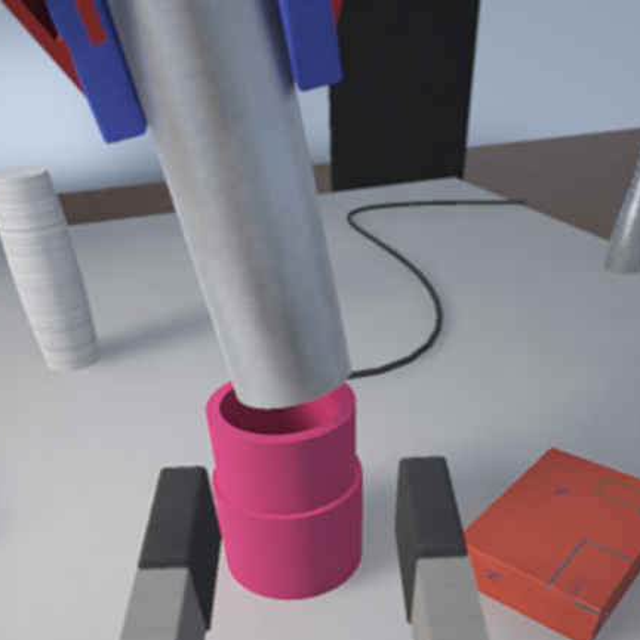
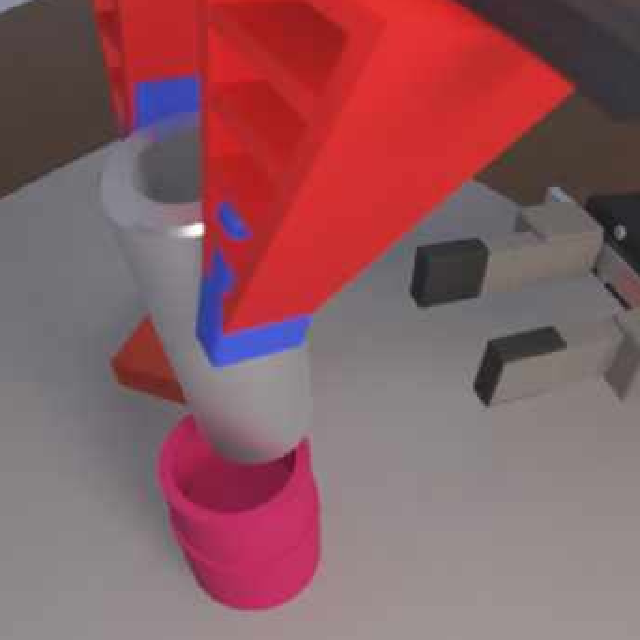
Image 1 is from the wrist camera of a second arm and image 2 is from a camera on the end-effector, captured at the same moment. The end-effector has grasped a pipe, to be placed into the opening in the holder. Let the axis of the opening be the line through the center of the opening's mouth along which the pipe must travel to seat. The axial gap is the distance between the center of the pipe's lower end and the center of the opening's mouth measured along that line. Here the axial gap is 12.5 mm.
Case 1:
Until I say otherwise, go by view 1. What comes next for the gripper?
Swing the pipe's top 9.8° right and 3.9° toward the camera, pivoting on its tip. Shift the pipe 4 mm left and 10 mm away from the camera. Then push it straight in.
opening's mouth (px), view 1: [280, 402]
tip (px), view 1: [293, 379]
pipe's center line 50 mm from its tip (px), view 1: [243, 186]
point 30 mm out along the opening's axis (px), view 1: [272, 306]
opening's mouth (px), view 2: [232, 458]
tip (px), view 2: [254, 411]
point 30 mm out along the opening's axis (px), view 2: [217, 394]
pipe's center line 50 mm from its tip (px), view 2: [227, 309]
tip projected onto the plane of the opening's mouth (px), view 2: [258, 436]
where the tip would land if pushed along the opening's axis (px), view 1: [296, 417]
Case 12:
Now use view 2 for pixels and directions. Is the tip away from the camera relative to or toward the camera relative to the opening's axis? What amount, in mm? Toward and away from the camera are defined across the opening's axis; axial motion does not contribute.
away, 6 mm
